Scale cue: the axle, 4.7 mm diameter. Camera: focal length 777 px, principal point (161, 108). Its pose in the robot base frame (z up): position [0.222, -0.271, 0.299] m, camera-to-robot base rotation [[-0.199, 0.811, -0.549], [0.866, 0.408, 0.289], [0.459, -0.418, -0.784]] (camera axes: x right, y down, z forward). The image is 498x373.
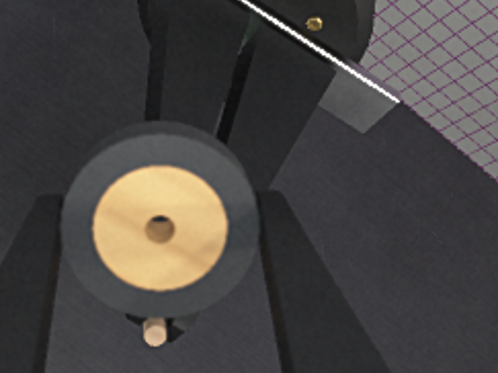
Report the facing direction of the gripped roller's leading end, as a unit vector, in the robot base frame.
[-0.74, 0.17, -0.65]

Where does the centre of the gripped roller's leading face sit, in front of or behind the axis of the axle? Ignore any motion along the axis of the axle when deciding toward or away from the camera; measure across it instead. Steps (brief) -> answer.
Leading end at (159, 209), axle at (155, 336)
Gap along the axis ≈ 8.0 mm
Pushed straight on, it lands at (157, 195)
Its miss has a component of 138.6 px toward the viewer
Scale that way ≈ 4.42 px/mm
Offset = 138.6 / 4.42 = 31.4 mm
So: in front

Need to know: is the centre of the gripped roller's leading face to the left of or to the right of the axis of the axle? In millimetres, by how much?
right, 4.5 mm

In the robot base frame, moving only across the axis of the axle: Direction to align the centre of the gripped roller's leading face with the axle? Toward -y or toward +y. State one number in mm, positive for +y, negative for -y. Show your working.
Move to the right ≈ -4.5 mm, along [-0.33, 0.81, 0.48]
Move away from the viewer ≈ 31.3 mm, along [0.63, 0.57, -0.53]
y: -4.5 × 0.81 + 31.3 × 0.57 = 14.2 mm
So: 14.2

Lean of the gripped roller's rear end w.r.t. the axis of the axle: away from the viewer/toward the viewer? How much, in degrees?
away, 1 deg

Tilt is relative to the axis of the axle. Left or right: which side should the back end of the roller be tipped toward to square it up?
Right

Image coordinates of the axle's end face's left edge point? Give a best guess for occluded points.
(144, 337)

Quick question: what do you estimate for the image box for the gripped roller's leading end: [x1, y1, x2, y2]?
[67, 120, 252, 293]

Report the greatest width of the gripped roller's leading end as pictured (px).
186 px

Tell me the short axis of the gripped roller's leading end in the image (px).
172 px

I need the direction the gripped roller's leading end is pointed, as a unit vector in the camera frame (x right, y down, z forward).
[-0.01, -0.26, 0.97]

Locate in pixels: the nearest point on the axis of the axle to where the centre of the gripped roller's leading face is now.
(157, 356)
